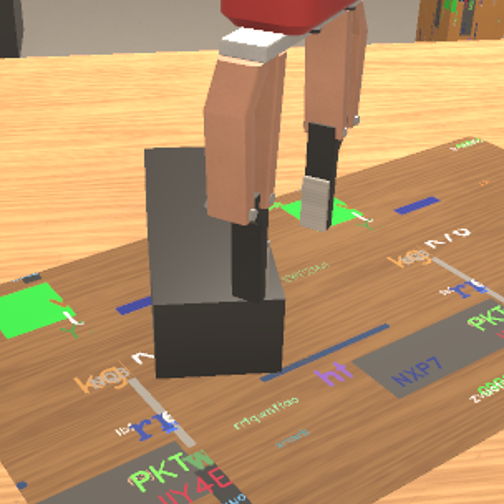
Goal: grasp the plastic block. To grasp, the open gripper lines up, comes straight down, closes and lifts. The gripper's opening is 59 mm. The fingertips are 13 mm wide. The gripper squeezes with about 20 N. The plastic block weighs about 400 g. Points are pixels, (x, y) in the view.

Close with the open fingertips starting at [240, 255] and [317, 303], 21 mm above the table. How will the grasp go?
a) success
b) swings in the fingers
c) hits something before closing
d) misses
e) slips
c
